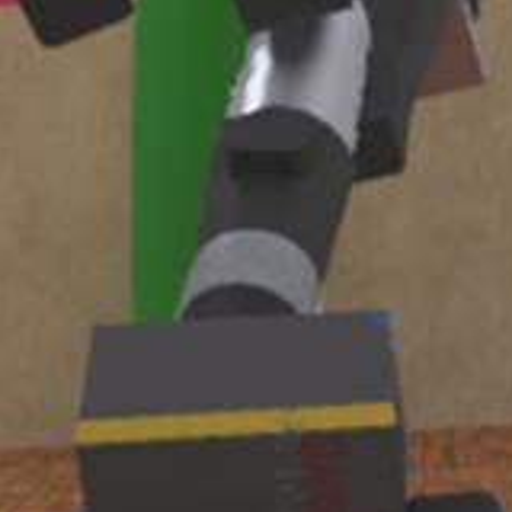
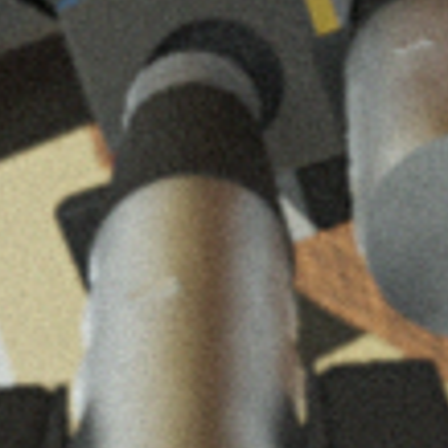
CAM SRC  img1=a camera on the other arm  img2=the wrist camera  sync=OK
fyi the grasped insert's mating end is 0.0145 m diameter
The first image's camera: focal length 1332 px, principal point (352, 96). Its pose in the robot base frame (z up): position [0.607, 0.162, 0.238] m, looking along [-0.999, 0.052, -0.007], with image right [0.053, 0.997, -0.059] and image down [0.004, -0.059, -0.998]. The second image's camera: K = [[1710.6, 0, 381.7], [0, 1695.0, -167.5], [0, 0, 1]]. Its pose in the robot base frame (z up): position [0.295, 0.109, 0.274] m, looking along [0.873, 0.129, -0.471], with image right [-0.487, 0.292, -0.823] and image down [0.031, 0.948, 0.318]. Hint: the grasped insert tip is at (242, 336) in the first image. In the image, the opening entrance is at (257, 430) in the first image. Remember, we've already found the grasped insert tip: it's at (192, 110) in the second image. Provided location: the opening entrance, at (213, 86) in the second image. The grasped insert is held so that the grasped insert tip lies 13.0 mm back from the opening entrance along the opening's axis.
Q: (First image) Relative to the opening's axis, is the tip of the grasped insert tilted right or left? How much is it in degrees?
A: Left, 8°

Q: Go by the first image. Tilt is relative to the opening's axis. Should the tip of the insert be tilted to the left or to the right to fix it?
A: The tip should be tilted to the right.

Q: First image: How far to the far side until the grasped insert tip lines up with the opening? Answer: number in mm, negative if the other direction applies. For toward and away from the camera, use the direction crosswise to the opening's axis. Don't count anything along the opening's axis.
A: 1.1
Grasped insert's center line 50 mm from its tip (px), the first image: (295, 111)
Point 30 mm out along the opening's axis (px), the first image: (254, 250)
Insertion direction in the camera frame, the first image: [0.07, 0.48, -0.87]
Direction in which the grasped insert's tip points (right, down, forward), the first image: [-0.07, 0.46, -0.89]
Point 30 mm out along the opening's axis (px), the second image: (195, 169)
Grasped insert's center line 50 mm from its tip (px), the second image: (190, 364)
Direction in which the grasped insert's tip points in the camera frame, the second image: [-0.10, -0.25, 0.96]
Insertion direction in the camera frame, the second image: [-0.04, -0.12, 0.99]
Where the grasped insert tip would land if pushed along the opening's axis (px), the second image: (200, 78)
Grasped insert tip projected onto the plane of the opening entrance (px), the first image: (242, 422)
